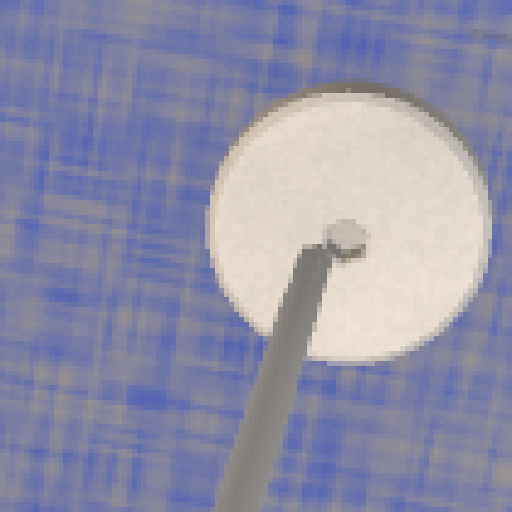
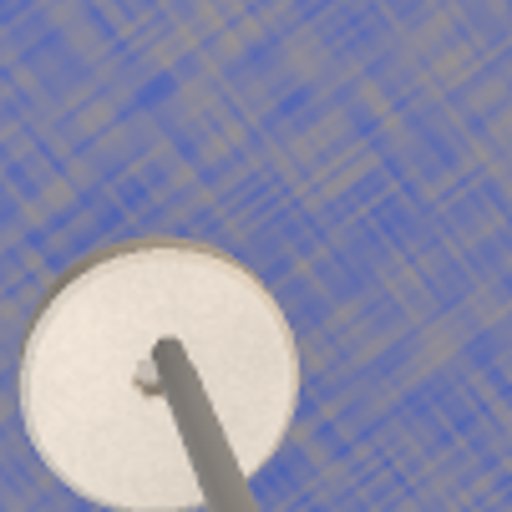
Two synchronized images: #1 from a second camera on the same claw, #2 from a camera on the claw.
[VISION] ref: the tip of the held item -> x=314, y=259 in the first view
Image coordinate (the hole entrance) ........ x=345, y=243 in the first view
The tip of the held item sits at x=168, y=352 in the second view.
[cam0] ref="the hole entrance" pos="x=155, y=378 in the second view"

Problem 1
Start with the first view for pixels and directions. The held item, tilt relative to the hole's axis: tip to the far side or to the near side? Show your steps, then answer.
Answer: If it were straight, the held item would be seen about 17° from end-on
It's seen about 23° from end-on
Its rear end leans 23 - 17 = 6° to the far side, so its tip points to the near side
=> near side
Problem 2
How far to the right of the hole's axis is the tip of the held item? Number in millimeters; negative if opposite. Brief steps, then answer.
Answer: Tip at x=314, y=259, hole at x=345, y=243
Gap along the axis ≈ 1.3 mm
Pushed straight in, it lands at x=315, y=255
Its miss has a component of 27.3 px left
Scale that way ≈ 9.71 px/mm
Offset = 27.3 / 9.71 = 2.8 mm
=> -2.8
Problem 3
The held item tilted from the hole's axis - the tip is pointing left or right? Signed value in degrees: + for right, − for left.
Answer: 2
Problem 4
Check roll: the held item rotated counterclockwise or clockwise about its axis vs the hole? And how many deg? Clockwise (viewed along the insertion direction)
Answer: Can't tell exactly from this view: somewhere between 43° clockwise and 11° clockwise. I'd look again from closer, or from another side.
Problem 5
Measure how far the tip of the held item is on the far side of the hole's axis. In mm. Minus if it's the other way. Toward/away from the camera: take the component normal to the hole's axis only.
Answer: 1.9
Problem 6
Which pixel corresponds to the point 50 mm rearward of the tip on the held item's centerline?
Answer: x=247, y=475
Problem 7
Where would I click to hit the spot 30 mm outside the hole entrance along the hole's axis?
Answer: x=329, y=337
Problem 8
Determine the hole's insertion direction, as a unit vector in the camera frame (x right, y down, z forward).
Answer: [0.15, -0.35, 0.93]
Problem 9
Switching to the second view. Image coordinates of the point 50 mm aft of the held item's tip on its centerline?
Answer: x=222, y=482
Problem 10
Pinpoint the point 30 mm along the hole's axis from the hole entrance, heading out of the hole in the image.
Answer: x=191, y=481
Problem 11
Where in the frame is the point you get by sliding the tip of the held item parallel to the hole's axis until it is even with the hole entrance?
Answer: x=166, y=348
